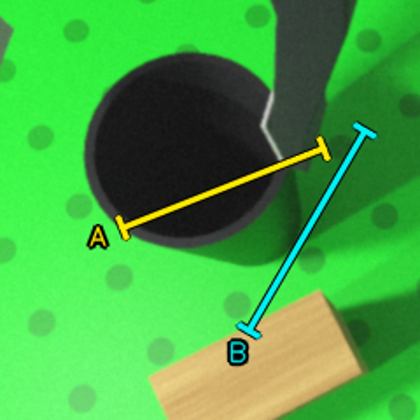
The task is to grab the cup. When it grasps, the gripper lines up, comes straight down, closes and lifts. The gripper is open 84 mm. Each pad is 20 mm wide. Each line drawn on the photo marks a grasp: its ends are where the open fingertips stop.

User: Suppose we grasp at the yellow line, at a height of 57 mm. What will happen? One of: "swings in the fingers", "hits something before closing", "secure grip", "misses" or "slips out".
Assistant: secure grip
